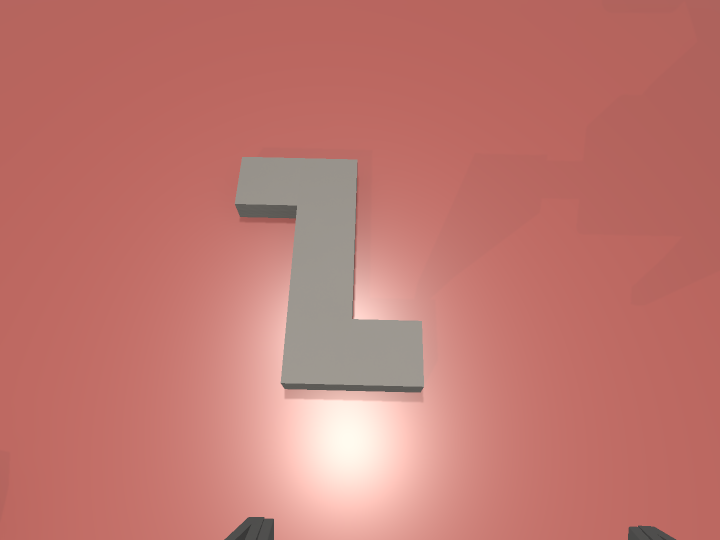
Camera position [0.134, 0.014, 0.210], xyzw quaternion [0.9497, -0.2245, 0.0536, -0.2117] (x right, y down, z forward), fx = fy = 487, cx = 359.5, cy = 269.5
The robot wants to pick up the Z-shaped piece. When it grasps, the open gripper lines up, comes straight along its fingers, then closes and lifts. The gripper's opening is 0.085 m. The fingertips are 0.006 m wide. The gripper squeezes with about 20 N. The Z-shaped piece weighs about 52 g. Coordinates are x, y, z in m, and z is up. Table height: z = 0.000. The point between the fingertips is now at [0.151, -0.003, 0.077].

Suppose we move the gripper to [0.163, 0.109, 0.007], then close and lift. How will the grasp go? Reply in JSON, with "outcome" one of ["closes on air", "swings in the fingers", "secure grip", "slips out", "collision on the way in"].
{"outcome": "secure grip"}

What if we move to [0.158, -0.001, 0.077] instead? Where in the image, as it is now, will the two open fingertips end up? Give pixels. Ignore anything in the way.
[294, 506] and [640, 514]

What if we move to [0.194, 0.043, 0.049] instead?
[350, 327] and [595, 332]

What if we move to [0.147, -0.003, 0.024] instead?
[285, 526] and [537, 532]

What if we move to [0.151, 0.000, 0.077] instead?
[269, 515] and [618, 522]

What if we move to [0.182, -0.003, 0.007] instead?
[375, 478] and [597, 483]

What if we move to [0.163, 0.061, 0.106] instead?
[199, 243] and [553, 250]
